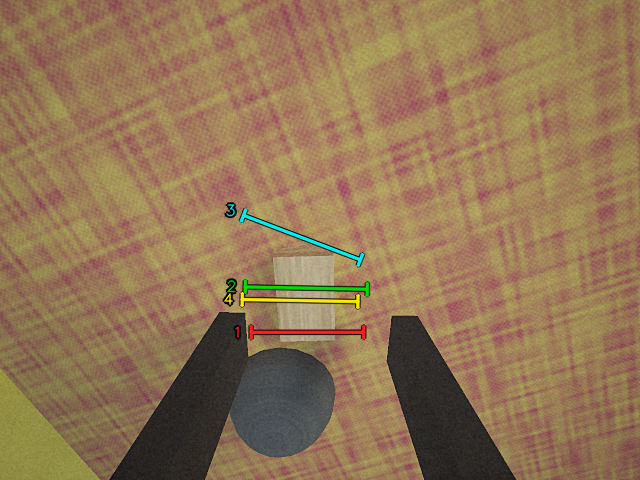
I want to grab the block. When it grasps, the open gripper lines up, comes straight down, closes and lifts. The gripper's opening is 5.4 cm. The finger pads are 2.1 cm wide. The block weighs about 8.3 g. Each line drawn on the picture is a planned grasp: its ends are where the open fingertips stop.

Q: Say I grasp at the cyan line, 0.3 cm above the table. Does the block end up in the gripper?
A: No

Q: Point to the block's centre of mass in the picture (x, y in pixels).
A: [306, 292]
